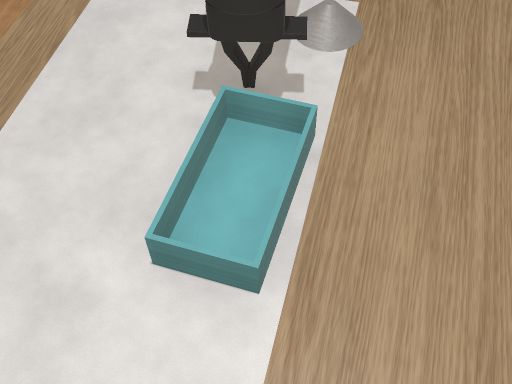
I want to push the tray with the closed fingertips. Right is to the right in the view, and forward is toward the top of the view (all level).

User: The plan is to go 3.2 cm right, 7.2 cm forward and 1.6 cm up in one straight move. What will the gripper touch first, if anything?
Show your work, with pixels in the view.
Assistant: Path of the gripper's tip: (249, 81) to (283, 15)
Height above the table: 0.6 cm to 2.2 cm
Nothing is in the way.
Answer: Nothing
